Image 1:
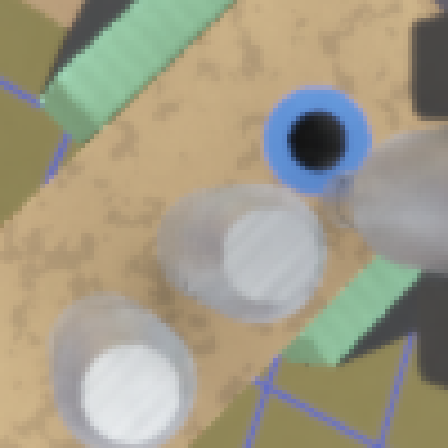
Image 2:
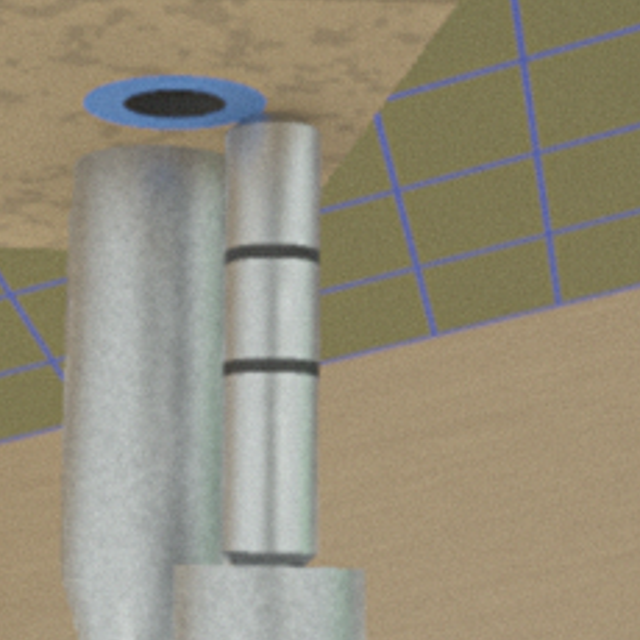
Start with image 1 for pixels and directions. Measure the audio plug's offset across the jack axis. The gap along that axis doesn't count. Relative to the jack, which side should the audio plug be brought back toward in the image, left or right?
Left

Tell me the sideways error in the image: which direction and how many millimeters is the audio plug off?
Right, 3.2 mm

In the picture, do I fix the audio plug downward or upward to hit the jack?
Fix it upward in the picture.

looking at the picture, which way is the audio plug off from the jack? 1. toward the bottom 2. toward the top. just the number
1

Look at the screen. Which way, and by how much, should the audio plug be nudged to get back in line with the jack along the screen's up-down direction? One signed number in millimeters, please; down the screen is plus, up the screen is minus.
-6.5 mm
